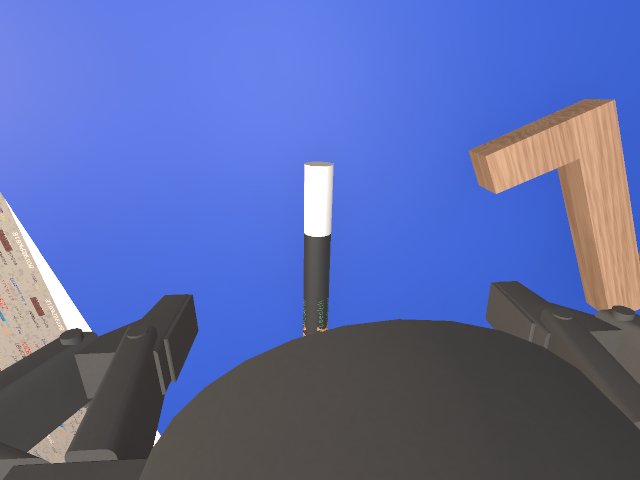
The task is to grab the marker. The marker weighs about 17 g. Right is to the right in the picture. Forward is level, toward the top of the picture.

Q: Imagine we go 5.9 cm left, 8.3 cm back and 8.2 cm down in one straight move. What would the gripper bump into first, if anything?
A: Nothing
